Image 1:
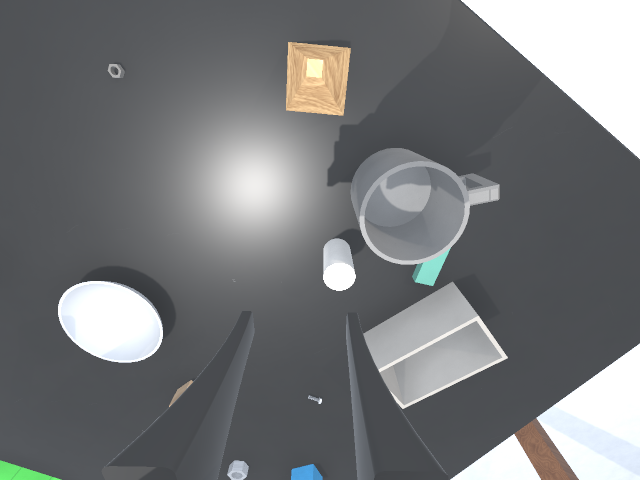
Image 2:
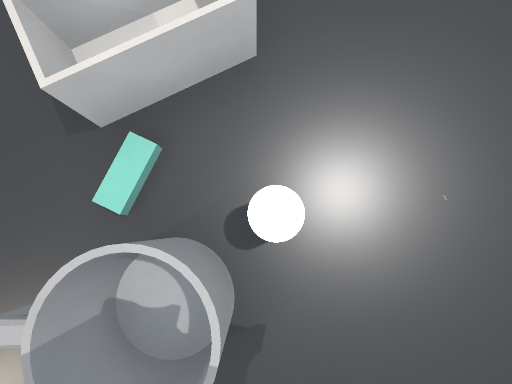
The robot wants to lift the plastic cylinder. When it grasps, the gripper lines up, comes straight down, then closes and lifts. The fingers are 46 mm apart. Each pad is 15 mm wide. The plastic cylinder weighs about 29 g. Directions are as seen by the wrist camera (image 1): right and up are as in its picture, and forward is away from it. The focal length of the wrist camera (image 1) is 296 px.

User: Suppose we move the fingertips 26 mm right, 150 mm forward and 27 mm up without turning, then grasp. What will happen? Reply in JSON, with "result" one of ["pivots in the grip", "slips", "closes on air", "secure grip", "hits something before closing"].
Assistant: {"result": "secure grip"}
